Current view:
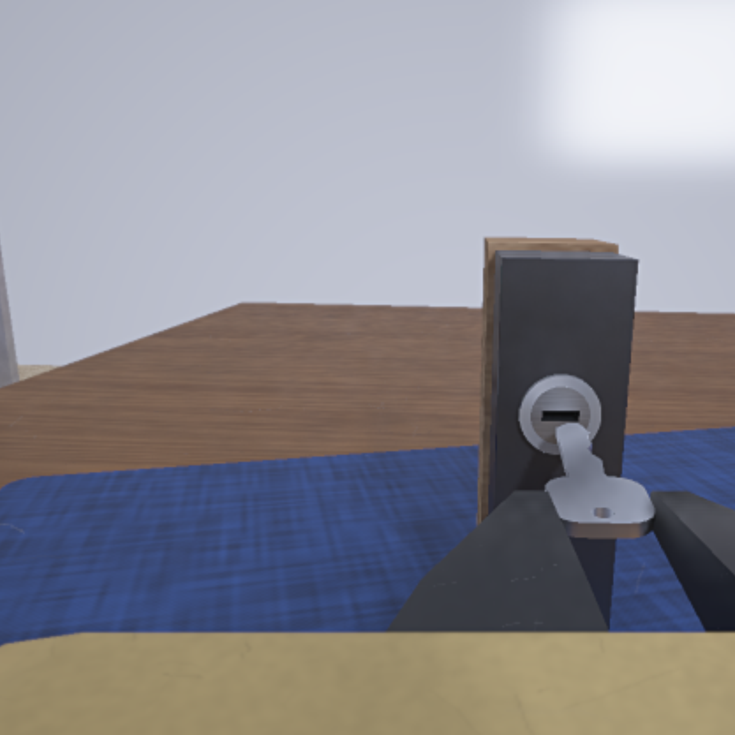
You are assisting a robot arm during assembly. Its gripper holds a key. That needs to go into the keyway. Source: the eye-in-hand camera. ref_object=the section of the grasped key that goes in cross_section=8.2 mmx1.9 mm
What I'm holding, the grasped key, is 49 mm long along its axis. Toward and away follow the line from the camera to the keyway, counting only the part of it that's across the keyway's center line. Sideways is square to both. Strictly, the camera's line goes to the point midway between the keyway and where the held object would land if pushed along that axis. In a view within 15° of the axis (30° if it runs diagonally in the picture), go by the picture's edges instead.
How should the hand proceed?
Swing the key's back end 3.2° right and 3.4° to the near side, pivoting on its tip. Shift the key 1 mm left and 2 mm to the near side. Then push it straight in.
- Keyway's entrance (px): (560, 416)
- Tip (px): (572, 427)
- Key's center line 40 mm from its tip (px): (598, 506)
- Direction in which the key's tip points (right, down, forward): [0.03, -0.34, 0.94]
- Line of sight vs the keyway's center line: 17.3°
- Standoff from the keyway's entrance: 4 mm
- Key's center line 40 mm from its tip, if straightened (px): (604, 490)
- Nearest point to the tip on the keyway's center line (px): (562, 420)
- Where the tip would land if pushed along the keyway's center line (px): (570, 422)
